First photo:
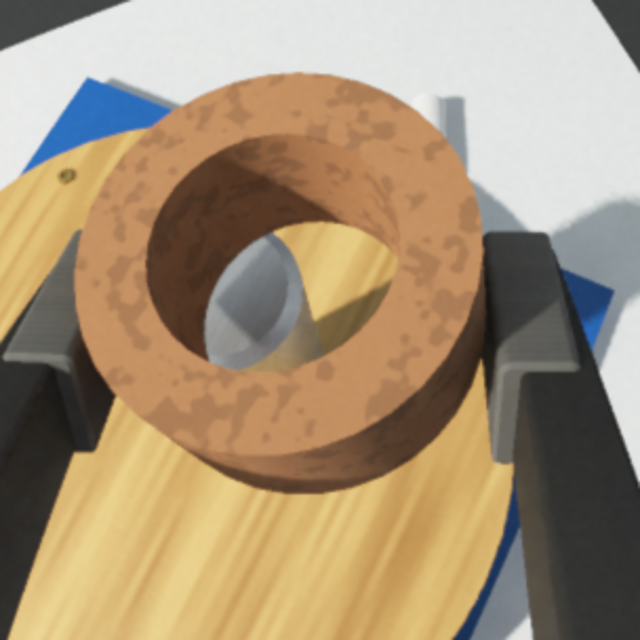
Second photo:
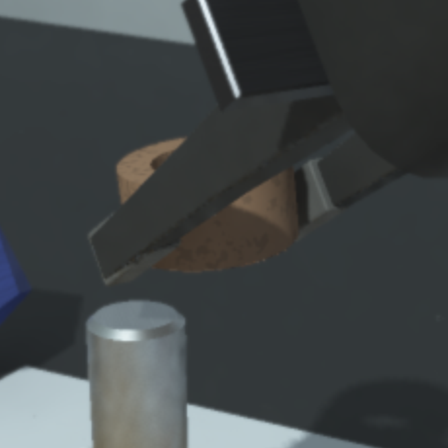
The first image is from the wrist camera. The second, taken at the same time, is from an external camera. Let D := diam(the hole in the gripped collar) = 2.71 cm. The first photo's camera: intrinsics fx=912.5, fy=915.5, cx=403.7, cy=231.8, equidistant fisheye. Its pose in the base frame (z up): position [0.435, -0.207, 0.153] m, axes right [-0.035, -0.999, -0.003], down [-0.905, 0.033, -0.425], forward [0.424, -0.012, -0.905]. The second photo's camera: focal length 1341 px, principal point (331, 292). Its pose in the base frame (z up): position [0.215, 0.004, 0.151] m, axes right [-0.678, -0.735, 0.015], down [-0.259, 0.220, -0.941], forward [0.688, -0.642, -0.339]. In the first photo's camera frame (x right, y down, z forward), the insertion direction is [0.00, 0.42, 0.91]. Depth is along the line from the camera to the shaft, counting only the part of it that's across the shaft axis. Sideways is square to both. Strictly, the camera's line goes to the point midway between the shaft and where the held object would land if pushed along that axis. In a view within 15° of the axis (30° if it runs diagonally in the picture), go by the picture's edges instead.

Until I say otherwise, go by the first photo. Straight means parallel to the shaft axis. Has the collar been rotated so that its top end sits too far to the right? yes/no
no
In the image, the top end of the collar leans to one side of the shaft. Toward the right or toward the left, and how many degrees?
Toward the left, 5°
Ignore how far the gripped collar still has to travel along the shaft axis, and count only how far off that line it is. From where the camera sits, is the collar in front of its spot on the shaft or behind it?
in front
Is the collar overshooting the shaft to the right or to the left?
right
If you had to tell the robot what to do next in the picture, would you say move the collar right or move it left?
I'd say move it left.
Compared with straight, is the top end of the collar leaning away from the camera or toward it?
Away
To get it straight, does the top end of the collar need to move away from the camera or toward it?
Toward
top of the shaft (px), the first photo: (218, 288)
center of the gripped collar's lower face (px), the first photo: (309, 320)
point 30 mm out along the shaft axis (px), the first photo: (172, 196)
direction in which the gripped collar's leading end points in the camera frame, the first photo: [0.10, 0.44, 0.89]
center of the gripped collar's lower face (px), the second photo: (213, 239)
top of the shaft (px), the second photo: (135, 315)
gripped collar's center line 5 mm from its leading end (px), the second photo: (211, 221)
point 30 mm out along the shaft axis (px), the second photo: (131, 203)
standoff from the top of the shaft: 20.3 mm
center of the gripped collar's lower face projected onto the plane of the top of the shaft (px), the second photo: (214, 314)
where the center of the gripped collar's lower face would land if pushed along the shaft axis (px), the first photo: (323, 367)
